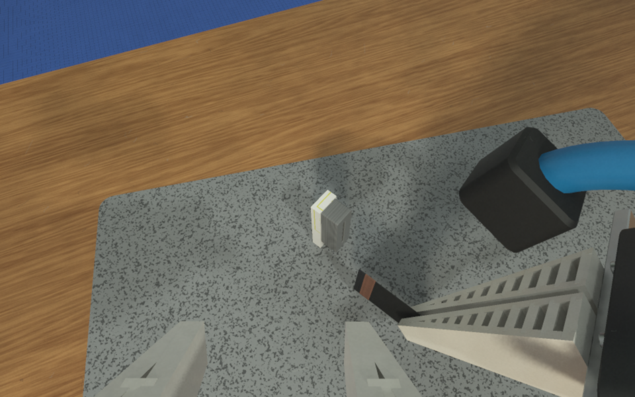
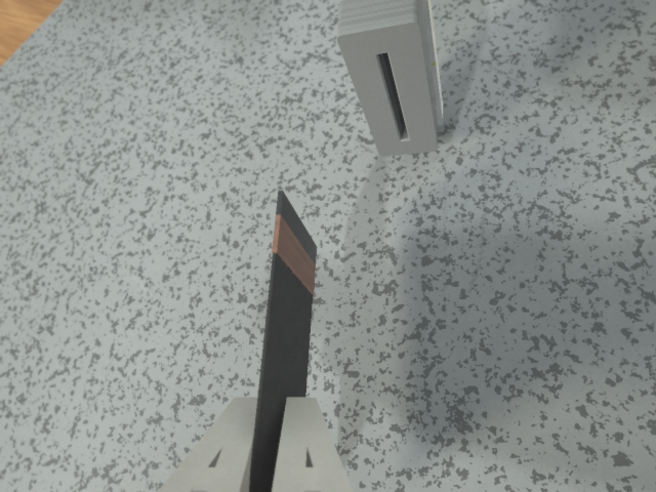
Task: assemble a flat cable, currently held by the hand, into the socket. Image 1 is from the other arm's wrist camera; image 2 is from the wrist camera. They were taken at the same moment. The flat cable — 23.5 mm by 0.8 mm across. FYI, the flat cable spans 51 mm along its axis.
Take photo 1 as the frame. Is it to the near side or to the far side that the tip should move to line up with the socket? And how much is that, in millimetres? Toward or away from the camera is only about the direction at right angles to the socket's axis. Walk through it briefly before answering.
Photo 1: tip at x=356, y=279, socket at x=343, y=232
Photo 2: tip at x=300, y=222, socket at x=395, y=103
Let g be the gap along the axis, d the offset away from photo 1's camera, and s the offset downward in photo 1
s ≈ 15.9 mm
In photo 1 it looks 19.5 mm out along the axis: 0.97 g + 0.24 d - 0.01 s = 19.5
In photo 2 it looks -16.2 mm across the axis (right is positive): 0.5 d - 0.87 s = -16.2
Solving: g = 21.4 mm, d = -4.7 mm
Answer: 4.7 mm to the far side
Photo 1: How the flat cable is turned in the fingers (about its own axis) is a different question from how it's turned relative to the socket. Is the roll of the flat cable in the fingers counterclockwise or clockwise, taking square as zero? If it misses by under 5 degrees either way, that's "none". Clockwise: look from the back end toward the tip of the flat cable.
Counterclockwise
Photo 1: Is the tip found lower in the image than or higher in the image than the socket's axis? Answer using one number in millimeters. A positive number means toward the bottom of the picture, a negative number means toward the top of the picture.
15.9
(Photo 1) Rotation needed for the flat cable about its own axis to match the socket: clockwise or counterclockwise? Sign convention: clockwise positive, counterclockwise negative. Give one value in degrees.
-5
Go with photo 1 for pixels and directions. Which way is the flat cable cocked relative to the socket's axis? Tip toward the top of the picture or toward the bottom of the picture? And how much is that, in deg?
0 degrees
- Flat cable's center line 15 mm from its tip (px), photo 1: x=380, y=297
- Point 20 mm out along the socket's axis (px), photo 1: x=373, y=254
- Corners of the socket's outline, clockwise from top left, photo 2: x=377, y=55, x=387, y=54, x=408, y=139, x=401, y=140
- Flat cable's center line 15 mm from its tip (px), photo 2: x=292, y=307
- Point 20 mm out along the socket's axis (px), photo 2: x=394, y=205
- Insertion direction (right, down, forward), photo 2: [0.06, -0.94, 0.35]
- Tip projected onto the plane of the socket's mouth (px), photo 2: x=308, y=118
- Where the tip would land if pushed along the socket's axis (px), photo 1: x=324, y=254
